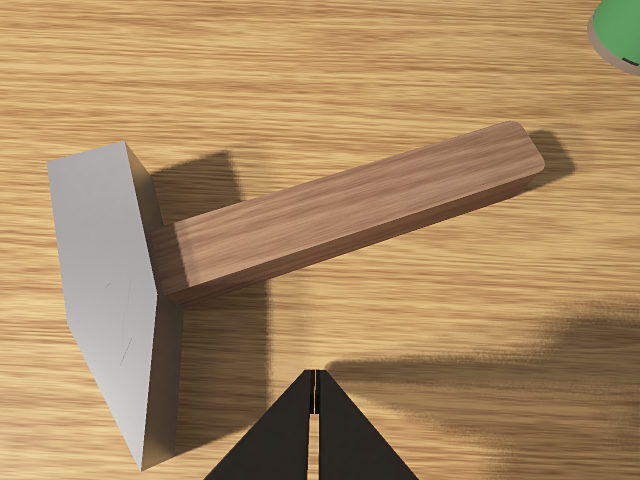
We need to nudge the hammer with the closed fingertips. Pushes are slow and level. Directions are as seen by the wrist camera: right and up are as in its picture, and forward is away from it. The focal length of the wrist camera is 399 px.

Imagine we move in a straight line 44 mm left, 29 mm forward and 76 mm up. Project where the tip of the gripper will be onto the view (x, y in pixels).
(213, 176)

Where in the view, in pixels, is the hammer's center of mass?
(144, 265)

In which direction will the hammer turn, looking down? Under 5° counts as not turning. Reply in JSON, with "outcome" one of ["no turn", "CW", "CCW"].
{"outcome": "CCW"}

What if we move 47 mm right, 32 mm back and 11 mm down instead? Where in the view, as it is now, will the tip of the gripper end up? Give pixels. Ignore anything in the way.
(481, 457)

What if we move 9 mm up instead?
(315, 352)

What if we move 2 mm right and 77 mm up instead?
(319, 161)

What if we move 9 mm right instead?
(341, 377)
